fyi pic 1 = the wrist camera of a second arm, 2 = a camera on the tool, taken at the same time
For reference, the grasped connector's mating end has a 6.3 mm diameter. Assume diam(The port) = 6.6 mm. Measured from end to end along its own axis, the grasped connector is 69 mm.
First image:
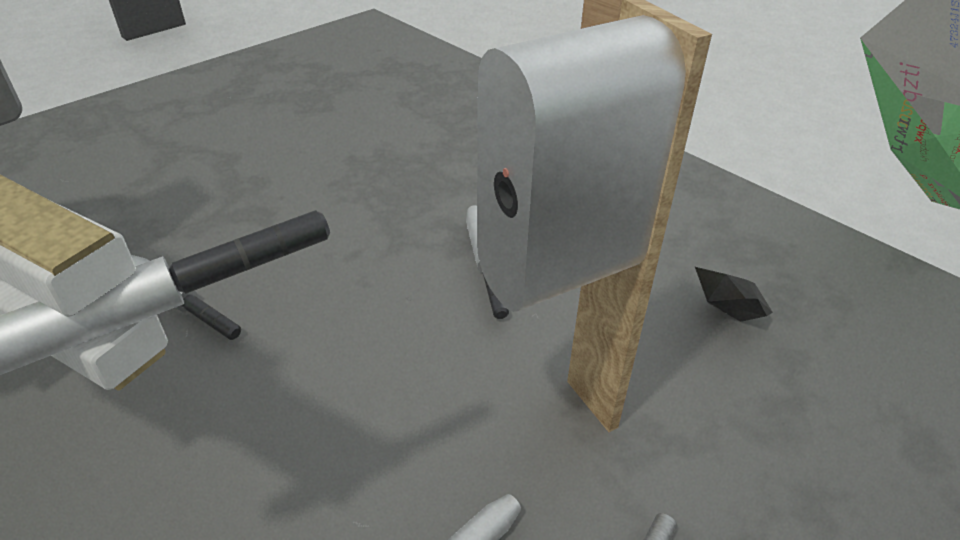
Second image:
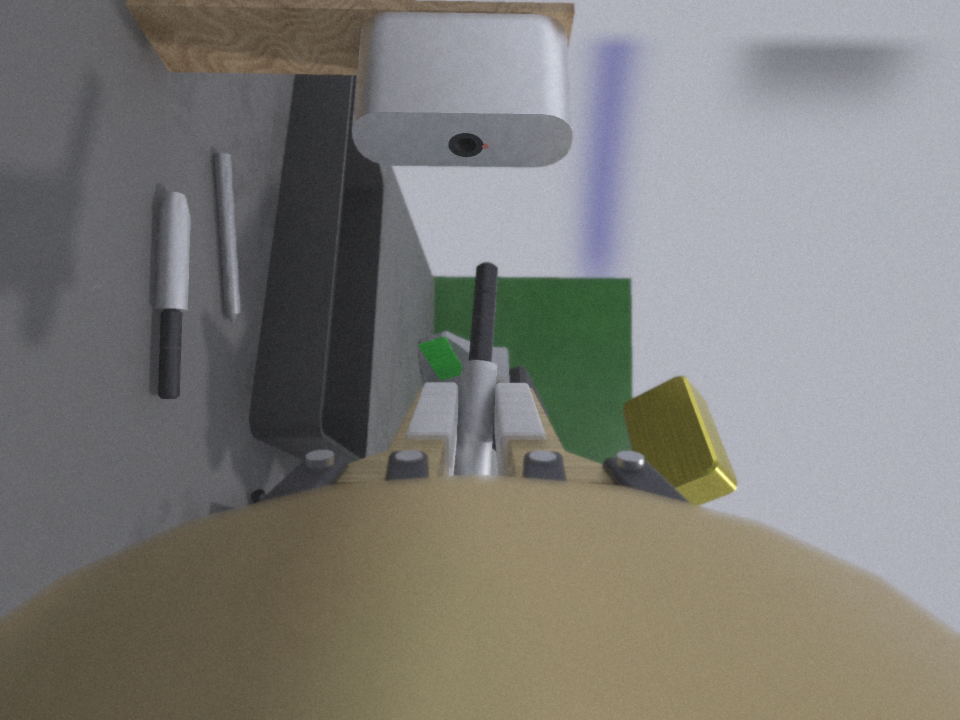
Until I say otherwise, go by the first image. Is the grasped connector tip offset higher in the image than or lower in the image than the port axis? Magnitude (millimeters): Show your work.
Tip at [325, 223], port at [505, 194]
Gap along the axis ≈ 41.8 mm
Pushed straight in, it lands at [505, 169]
Its miss has a component of 24.3 px toward the top of the picture
Scale that way ≈ 4.46 px/mm
Offset = 24.3 / 4.46 = 5.4 mm
Final answer: higher, 5.4 mm

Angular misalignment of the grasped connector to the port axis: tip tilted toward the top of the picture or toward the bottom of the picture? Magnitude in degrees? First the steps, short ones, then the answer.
Tip at [325, 223]
50 mm back along its center line: [58, 323]
If it were straight, that would be at [48, 306]
The difference has a component of 19.3 px toward the bottom of the picture
At about 5.79 px/mm, that's 19.3 / 5.79 = 3.3 mm
Its back end leans asin(3.3 / 50) = 4° that way, so its tip points toward the top of the picture
Final answer: up, 4°

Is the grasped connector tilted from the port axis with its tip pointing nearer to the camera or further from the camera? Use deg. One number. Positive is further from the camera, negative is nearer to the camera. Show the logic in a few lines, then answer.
Tip at [325, 223]
50 mm back along its center line: [58, 323]
If it were straight, that would be at [48, 306]
The difference has a component of 1.5 px further from the camera
At about 1.17 px/mm, that's 1.5 / 1.17 = 1.3 mm
Its back end leans asin(1.3 / 50) = 1° that way, so its tip points nearer to the camera
Final answer: -1

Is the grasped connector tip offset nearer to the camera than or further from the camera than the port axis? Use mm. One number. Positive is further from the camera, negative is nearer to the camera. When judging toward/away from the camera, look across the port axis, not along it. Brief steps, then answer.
The first image: tip at [325, 223], port at [505, 194]
The second image: tip at [487, 265], port at [465, 145]
Let g be the gap along the axis, d the offset away from the first image's camera, and s the offset downward in the first image
s ≈ -5.4 mm
In the first image it looks 36.0 mm out along the axis: 0.9 g + 0.43 d + 0.01 s = 36.0
In the second image it looks 31.9 mm out along the axis: 0.77 g - 0.49 d + 0.41 s = 31.9
Solving: g = 41.9 mm, d = -3.8 mm
Final answer: -3.8
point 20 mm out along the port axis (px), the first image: [426, 219]
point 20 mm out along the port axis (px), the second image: [465, 200]
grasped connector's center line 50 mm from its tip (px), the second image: [474, 438]
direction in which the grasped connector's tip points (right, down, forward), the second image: [0.07, -0.96, 0.29]
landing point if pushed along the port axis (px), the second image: [487, 145]

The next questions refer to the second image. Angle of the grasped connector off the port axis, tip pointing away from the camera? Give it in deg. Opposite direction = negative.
-1
